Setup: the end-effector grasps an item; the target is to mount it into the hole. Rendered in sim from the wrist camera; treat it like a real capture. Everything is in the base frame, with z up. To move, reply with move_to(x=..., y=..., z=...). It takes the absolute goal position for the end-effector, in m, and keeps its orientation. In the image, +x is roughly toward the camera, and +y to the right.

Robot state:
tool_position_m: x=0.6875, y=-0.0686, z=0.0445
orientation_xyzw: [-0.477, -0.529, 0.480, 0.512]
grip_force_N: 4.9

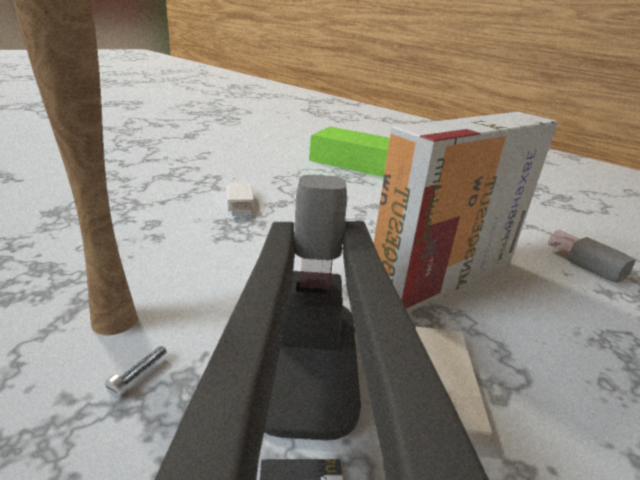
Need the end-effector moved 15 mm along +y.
move_to(x=0.6875, y=-0.0536, z=0.0445)
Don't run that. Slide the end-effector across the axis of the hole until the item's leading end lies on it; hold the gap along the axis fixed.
move_to(x=0.6885, y=-0.0699, z=0.0445)
